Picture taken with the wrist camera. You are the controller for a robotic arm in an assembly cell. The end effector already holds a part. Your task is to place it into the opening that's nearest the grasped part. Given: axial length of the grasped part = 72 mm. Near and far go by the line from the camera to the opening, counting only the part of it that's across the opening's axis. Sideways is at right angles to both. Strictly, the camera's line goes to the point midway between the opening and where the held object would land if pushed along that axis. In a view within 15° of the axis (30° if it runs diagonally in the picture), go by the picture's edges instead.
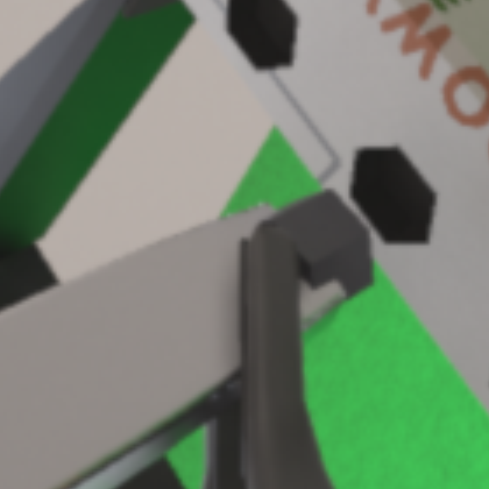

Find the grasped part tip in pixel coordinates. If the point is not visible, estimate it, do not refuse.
(337, 238)

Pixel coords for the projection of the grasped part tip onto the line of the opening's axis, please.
(342, 225)

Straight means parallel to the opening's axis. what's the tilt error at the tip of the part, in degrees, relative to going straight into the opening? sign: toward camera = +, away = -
+6.0°

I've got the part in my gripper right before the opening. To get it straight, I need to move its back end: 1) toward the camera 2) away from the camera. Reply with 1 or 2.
1

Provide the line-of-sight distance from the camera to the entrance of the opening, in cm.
13.4 cm

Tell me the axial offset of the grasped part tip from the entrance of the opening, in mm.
8 mm

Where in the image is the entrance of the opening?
(391, 195)

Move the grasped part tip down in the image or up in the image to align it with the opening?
Up

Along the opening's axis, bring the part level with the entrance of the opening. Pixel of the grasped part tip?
(386, 208)

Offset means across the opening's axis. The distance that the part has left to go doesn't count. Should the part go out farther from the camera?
No

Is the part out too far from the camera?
Yes

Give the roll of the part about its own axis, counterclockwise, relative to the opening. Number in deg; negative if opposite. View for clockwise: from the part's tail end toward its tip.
+12.9

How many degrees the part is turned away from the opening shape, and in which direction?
12.9° counterclockwise
